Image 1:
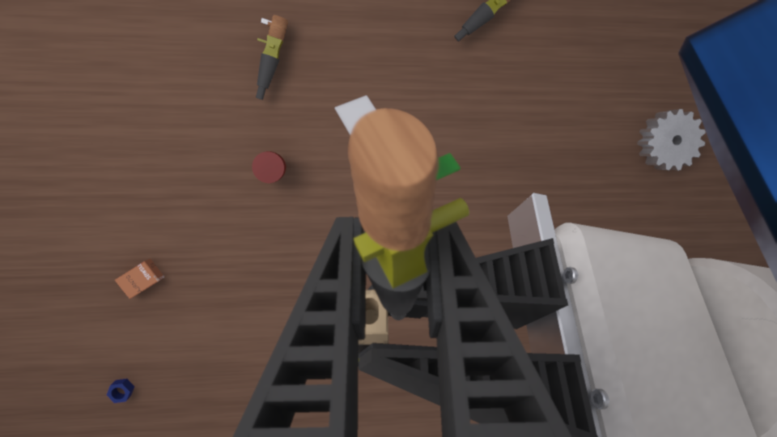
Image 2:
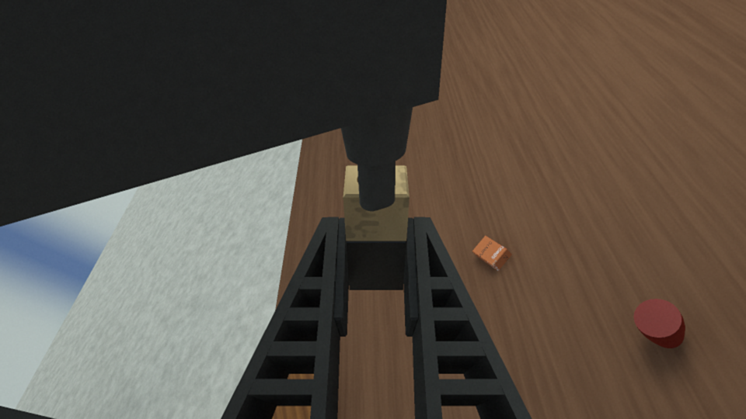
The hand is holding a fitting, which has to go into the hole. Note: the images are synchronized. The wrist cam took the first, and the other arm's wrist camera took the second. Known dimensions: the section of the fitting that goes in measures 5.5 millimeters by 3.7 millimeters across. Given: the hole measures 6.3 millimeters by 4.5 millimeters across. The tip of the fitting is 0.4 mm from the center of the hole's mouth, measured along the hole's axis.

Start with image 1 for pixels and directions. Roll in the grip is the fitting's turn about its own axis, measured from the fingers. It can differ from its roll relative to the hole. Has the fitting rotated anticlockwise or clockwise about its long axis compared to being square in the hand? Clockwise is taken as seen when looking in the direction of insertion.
Anticlockwise
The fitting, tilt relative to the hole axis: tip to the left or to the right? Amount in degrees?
1° right
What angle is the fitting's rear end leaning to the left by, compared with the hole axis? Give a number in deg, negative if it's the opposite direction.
+1
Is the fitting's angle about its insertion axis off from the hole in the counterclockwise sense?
Yes.
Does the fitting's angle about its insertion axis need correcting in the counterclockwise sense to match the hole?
No.
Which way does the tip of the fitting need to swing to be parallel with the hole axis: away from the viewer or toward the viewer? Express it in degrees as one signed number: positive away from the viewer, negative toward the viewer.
-1
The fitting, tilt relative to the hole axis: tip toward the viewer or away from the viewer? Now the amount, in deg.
1° away
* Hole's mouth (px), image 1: (369,310)
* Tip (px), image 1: (396,309)
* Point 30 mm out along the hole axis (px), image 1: (360,256)
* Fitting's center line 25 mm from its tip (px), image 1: (395,267)
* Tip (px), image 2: (377,202)
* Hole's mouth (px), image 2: (376,179)
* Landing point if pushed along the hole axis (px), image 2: (377,204)
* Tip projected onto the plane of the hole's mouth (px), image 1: (396,309)
